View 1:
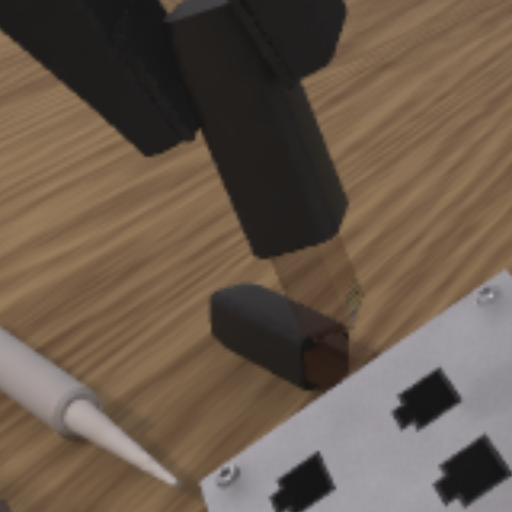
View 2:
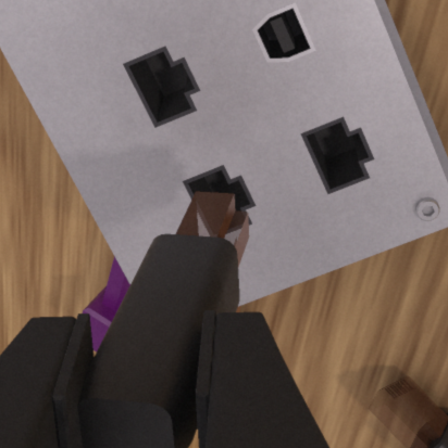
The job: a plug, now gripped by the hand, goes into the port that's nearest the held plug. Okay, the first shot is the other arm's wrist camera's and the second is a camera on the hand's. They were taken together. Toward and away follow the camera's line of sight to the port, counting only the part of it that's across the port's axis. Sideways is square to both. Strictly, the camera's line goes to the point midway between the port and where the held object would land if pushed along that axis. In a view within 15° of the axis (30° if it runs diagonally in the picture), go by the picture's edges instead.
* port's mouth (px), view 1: [429, 398]
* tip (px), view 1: [338, 317]
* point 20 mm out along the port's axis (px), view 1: [365, 307]
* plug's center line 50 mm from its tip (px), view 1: [215, 15]
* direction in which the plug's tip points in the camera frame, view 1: [0.28, 0.82, 0.49]
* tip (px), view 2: [217, 221]
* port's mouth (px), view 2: [217, 202]
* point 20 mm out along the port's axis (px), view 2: [213, 250]
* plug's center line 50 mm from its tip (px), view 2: [132, 425]
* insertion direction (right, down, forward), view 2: [0.00, -0.37, 0.93]
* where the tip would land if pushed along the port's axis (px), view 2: [222, 165]
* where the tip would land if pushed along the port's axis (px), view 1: [419, 430]
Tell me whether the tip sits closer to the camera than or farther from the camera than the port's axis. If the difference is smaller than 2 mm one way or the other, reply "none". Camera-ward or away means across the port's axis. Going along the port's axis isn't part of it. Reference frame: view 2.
closer
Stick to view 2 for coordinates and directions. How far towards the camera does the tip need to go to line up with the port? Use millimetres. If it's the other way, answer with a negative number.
-8
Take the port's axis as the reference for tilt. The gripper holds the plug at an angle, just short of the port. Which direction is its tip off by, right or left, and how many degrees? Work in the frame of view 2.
Right, 10 degrees
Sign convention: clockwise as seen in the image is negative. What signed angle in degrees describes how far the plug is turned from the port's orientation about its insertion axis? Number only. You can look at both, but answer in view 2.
-22
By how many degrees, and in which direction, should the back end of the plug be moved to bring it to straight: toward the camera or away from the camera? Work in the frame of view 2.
7°, toward the camera
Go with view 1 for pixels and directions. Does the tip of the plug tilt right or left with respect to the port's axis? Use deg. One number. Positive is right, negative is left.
-12
